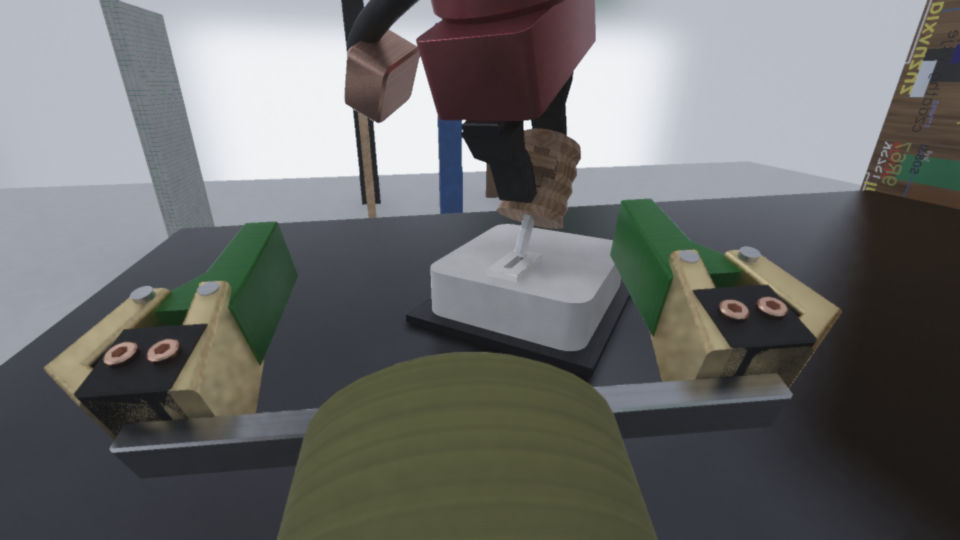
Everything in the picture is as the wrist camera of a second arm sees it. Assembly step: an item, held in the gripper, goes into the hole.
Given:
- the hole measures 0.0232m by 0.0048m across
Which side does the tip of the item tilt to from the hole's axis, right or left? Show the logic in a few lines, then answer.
Tip at (519, 255)
50 mm back along its center line: (543, 166)
If it were straight, that would be at (523, 160)
The difference has a component of 21.0 px right
At about 1.95 px/mm, that's 21.0 / 1.95 = 10.8 mm
Its back end leans asin(10.8 / 50) = 12° that way, so its tip points left
=> left
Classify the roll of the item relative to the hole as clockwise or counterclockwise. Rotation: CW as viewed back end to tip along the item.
counterclockwise
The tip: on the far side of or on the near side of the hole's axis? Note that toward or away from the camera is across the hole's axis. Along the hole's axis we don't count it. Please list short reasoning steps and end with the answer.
Tip at (519, 255), hole at (515, 261)
Gap along the axis ≈ 5.6 mm
Pushed straight in, it lands at (519, 264)
Its miss has a component of 3.8 px to the near side
Scale that way ≈ 0.69 px/mm
Offset = 3.8 / 0.69 = 5.5 mm
=> near side
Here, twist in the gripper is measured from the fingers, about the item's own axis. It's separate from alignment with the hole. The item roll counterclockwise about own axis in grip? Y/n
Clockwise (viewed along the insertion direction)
yes
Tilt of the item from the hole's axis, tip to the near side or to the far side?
near side
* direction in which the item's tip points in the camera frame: [-0.26, 0.97, -0.01]
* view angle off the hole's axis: 68°
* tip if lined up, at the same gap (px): (515, 251)
